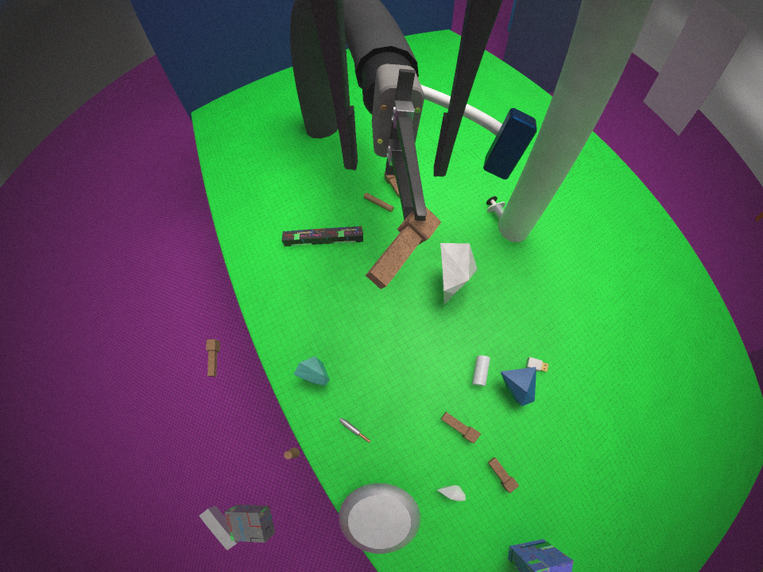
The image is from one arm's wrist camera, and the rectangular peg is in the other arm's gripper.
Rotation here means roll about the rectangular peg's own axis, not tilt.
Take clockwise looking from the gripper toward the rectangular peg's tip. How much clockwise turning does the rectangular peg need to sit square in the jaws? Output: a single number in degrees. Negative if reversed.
+24

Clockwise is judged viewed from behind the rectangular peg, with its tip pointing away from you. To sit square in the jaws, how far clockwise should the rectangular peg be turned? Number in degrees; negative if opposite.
+24

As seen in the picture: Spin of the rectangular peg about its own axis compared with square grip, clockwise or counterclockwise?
Clockwise

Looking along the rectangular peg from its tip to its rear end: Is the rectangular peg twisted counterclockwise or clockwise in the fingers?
Clockwise
